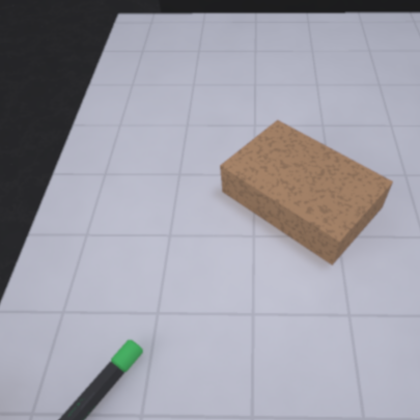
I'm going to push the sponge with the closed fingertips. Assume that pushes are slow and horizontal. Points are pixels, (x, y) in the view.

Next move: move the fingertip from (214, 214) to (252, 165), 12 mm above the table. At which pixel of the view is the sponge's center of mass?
(302, 187)

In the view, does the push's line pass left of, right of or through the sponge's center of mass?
Left of it

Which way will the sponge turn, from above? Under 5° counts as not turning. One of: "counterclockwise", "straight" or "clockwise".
clockwise
